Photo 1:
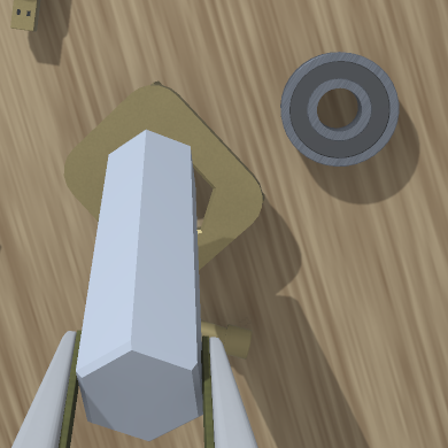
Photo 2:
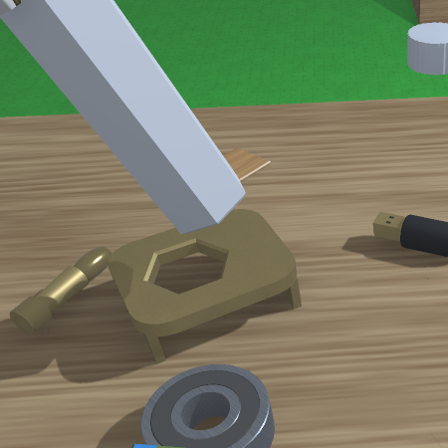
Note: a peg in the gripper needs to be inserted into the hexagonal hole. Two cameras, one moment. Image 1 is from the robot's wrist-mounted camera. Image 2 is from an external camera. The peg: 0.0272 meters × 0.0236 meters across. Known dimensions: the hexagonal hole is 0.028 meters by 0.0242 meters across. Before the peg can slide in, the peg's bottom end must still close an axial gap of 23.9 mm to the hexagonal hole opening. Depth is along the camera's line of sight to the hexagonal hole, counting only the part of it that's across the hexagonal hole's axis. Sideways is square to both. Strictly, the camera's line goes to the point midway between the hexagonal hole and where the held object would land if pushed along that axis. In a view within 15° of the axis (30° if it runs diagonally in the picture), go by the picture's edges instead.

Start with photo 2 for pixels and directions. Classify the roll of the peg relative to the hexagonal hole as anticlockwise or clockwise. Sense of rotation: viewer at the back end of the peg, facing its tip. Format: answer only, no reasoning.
Anticlockwise
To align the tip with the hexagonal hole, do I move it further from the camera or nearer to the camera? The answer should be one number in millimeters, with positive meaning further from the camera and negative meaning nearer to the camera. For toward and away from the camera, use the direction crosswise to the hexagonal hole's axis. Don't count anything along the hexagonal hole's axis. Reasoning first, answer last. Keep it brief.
Photo 2: tip at (212, 207), hexagonal hole at (187, 264)
Photo 1: tip at (152, 168), hexagonal hole at (170, 198)
Let g be the gap along the axis, d the offset away from photo 2's camera, and s the offset to the right in photo 2
s ≈ 12.3 mm
In photo 2 it looks 15.7 mm out along the axis: 0.8 g + 0.6 d - 0.02 s = 15.7
In photo 1 it looks -4.2 mm out along the axis: 0.22 g + 0.89 d - 0.4 s = -4.2
Solving: g = 23.7 mm, d = -5.1 mm
Answer: 5.1
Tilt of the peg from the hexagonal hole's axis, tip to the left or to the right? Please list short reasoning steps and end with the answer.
Tip at (212, 207)
50 mm back along its center line: (105, 67)
If it were straight, that would be at (175, 50)
The difference has a component of 72.7 px to the left
At about 3.91 px/mm, that's 72.7 / 3.91 = 18.6 mm
Its back end leans asin(18.6 / 50) = 22° that way, so its tip points to the right
Answer: Right
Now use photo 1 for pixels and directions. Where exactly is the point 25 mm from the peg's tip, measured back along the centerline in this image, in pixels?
(150, 216)
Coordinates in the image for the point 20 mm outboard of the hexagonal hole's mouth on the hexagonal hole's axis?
(162, 210)
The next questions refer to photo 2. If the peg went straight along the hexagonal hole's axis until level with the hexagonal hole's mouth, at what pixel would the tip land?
(225, 265)
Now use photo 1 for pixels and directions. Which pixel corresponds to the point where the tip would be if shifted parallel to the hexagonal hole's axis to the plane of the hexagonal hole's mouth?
(163, 157)
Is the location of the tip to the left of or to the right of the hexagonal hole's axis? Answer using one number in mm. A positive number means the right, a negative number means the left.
-2.3
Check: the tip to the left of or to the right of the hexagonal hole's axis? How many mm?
Left, 2.3 mm
